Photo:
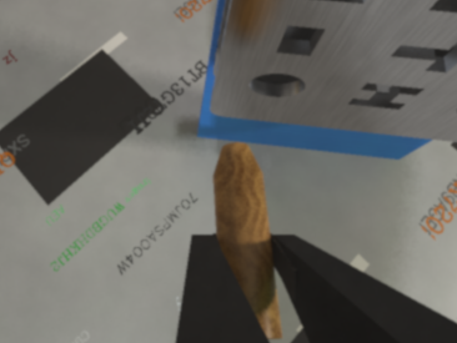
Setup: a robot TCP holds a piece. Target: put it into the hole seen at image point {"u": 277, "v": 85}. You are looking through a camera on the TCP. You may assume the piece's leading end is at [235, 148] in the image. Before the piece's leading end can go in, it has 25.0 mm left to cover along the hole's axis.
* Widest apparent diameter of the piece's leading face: 28 px
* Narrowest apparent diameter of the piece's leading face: 11 px
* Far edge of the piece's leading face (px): [235, 153]
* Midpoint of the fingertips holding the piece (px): [242, 245]
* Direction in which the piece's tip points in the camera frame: [0.00, -0.85, 0.53]
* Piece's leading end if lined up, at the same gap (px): [275, 147]
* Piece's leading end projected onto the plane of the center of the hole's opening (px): [238, 88]
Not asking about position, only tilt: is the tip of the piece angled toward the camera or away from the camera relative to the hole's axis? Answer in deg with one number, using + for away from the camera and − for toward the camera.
5.4
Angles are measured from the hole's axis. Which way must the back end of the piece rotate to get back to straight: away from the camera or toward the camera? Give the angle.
Away from the camera, 5.4°
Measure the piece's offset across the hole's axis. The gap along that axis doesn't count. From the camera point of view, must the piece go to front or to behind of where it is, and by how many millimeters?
To front, 4 mm
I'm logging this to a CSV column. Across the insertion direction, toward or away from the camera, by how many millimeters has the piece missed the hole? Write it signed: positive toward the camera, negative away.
-4
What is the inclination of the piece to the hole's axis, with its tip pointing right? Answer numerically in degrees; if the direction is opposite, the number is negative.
-8.0
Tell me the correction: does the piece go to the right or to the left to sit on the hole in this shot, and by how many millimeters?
To the right, 15 millimeters
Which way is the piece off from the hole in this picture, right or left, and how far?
Left, 15 mm
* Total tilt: 9.6°
